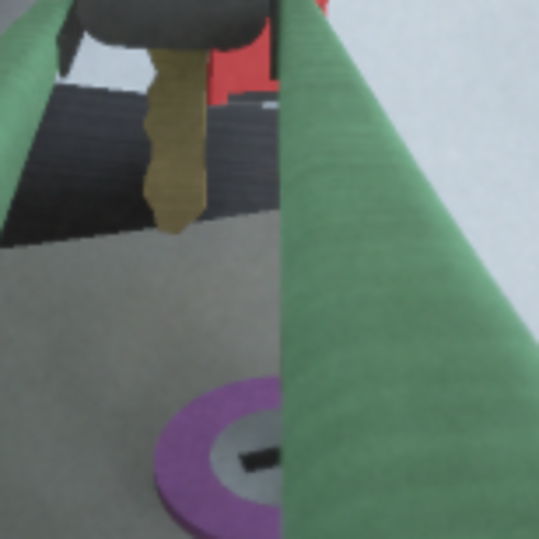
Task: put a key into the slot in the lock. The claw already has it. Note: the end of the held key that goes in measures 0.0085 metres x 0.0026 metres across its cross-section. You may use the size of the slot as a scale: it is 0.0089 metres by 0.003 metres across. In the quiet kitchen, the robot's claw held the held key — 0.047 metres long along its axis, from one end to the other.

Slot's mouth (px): [285, 455]
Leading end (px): [169, 230]
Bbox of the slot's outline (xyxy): [236, 436, 334, 474]
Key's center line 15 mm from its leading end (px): [171, 116]
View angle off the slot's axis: 47°
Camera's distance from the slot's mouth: 11.2 cm
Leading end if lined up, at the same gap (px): [285, 441]
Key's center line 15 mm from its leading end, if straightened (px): [163, 125]
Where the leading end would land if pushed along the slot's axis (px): [170, 242]
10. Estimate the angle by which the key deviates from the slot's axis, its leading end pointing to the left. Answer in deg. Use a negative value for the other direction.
3
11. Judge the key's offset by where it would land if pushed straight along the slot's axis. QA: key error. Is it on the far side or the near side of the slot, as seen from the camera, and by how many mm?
Far side, 41.1 mm
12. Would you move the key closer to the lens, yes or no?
Yes
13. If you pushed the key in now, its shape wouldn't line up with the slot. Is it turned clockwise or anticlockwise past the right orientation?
It's turned clockwise past it.
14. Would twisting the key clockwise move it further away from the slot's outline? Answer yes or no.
Yes
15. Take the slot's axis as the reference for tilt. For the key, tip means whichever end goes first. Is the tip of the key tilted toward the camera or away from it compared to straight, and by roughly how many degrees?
Toward the camera, 12°
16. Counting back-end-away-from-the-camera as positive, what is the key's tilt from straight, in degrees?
12 degrees
